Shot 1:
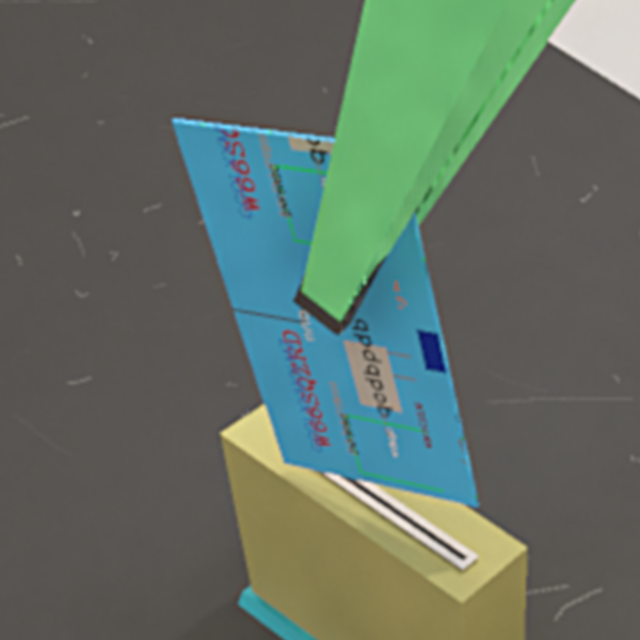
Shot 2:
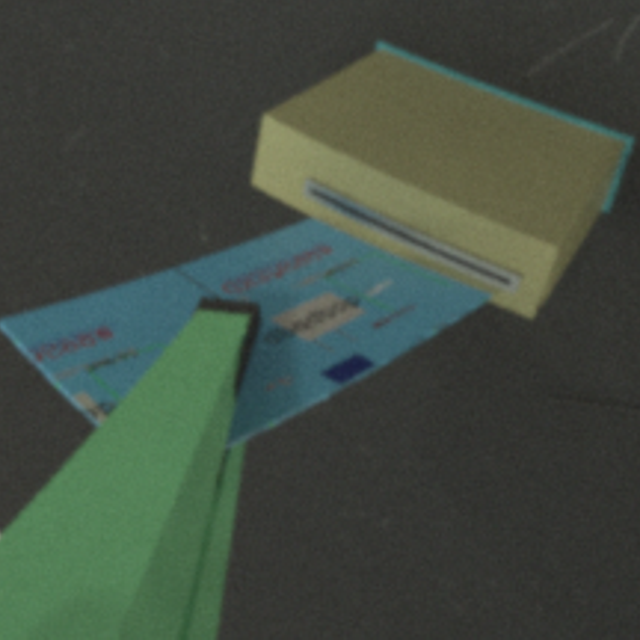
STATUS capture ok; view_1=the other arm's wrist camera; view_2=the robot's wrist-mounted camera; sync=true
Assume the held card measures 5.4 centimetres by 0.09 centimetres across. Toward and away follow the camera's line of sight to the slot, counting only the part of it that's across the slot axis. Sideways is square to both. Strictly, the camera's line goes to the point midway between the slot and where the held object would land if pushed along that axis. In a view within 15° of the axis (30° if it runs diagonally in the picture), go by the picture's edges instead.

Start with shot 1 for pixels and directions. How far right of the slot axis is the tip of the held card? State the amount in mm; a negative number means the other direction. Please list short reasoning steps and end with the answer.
Tip at (378, 484), slot at (379, 500)
Gap along the axis ≈ 7.3 mm
Pushed straight in, it lands at (380, 505)
Its miss has a component of 0.3 px right
Scale that way ≈ 4.28 px/mm
Offset = 0.3 / 4.28 = 0.1 mm
=> +0.1
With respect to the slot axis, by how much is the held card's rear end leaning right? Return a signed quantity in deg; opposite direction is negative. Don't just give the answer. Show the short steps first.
Tip at (378, 484)
50 mm back along its center line: (327, 296)
If it were straight, that would be at (364, 318)
The difference has a component of 35.9 px left
At about 4.9 px/mm, that's 35.9 / 4.9 = 7.3 mm
Its rear end leans asin(7.3 / 50) = 8° that way, so its tip points right
=> -8
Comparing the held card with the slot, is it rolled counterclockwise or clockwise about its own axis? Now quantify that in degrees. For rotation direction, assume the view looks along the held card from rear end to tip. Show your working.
Across its tip, its midline runs from (289, 464) to (472, 505)
Matched to the slot, that would run from (306, 451) to (457, 520)
So it's rolled about 13° counterclockwise
=> counterclockwise, 13°
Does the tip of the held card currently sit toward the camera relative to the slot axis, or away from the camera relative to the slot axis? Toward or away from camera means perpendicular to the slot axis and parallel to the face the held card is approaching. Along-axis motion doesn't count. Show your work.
Shot 1: tip at (378, 484), slot at (379, 500)
Shot 2: tip at (395, 256), slot at (406, 236)
Let g be the gap along the axis, d the offset away from shot 1's camera, and s the offset to the right in shot 1
s ≈ 0.1 mm
In shot 1 it looks 3.7 mm out along the axis: 0.68 g + 0.73 d = 3.7
In shot 2 it looks 1.6 mm across the axis (right is positive): -0.95 d + 0.3 s = 1.6
Solving: g = 7.2 mm, d = -1.7 mm
=> toward
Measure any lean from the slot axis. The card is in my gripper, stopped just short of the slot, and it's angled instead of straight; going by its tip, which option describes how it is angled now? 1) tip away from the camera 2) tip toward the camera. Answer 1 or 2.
2
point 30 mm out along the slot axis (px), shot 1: (372, 408)
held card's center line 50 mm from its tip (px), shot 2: (225, 334)
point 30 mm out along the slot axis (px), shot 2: (340, 297)
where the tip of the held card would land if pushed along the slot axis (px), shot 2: (409, 242)
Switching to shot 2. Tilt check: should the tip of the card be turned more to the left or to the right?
left
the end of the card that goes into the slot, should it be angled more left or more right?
left
